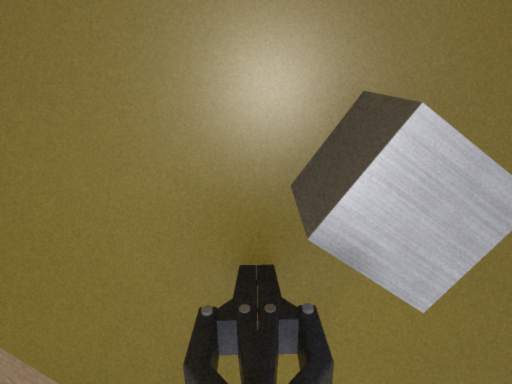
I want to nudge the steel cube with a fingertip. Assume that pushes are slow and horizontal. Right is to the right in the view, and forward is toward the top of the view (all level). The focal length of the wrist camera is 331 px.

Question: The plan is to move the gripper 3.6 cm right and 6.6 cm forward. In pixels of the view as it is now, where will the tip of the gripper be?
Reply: (337, 154)

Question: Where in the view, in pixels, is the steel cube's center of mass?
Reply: (390, 191)

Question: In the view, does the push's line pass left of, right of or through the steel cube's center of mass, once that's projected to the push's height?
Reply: Left of it

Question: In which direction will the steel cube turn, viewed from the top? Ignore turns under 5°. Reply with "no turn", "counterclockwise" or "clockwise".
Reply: clockwise
